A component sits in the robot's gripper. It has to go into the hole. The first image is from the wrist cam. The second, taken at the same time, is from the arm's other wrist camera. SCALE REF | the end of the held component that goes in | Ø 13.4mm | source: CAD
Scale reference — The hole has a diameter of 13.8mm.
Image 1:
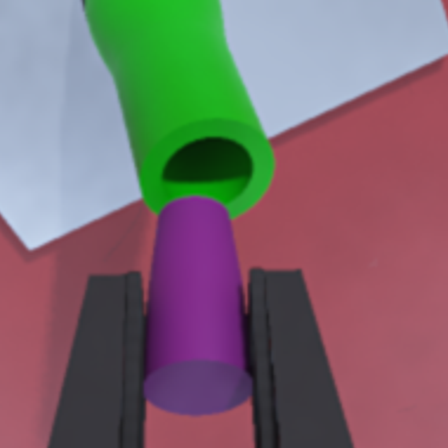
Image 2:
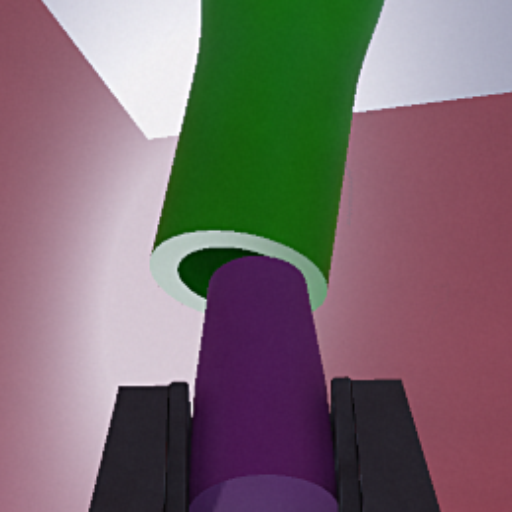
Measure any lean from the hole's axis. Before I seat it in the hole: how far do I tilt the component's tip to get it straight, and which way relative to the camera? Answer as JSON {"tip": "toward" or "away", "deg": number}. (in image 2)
{"tip": "toward", "deg": 11}
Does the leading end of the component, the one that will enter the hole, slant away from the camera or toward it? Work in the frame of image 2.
away
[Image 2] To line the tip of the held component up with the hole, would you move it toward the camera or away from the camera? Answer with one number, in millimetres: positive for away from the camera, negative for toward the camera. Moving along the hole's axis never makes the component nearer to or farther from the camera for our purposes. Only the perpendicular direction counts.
5.3
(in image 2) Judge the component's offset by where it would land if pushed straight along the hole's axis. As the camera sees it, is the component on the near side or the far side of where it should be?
the near side
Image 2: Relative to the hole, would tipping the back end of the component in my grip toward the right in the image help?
No
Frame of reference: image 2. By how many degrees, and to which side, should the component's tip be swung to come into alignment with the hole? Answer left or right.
9 degrees, right
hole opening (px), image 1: [207, 174]
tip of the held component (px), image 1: [193, 219]
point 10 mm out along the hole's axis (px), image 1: [222, 219]
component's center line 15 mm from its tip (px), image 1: [196, 306]
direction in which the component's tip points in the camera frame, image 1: [-0.02, -0.72, 0.69]
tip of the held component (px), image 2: [257, 287]
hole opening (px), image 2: [237, 279]
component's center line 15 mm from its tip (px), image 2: [260, 404]
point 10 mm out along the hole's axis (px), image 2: [222, 359]
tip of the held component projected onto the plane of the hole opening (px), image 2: [262, 259]
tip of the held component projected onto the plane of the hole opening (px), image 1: [189, 203]
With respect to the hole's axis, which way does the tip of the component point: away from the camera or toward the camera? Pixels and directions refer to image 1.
toward
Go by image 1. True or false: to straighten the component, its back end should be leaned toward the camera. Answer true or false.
true
